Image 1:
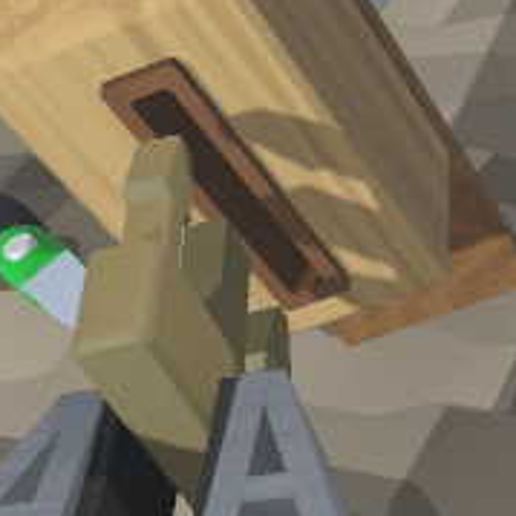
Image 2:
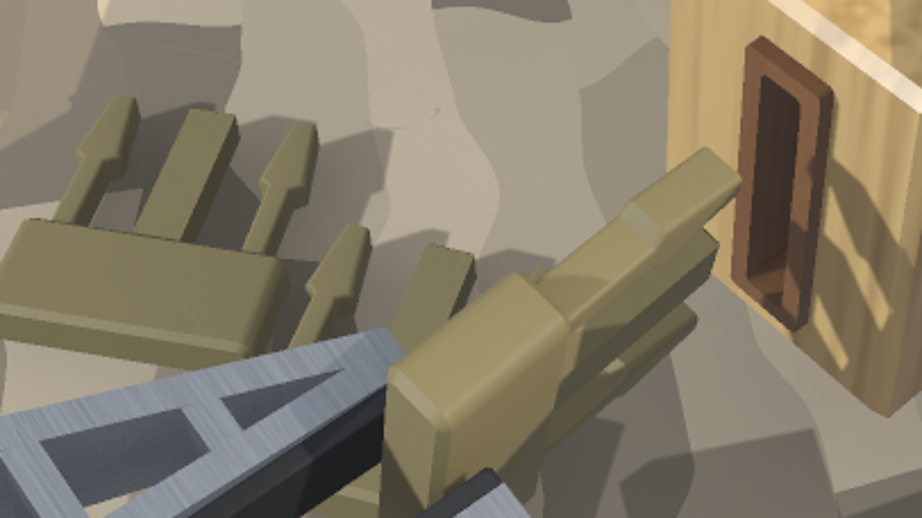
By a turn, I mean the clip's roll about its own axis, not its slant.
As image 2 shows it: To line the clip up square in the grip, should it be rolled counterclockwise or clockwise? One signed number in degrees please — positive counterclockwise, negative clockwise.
-5

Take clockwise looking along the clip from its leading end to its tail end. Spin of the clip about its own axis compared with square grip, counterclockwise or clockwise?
clockwise

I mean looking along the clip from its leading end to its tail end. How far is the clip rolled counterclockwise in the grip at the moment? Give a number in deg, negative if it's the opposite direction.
-5

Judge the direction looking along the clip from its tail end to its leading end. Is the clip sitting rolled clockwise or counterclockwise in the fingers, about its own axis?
counterclockwise
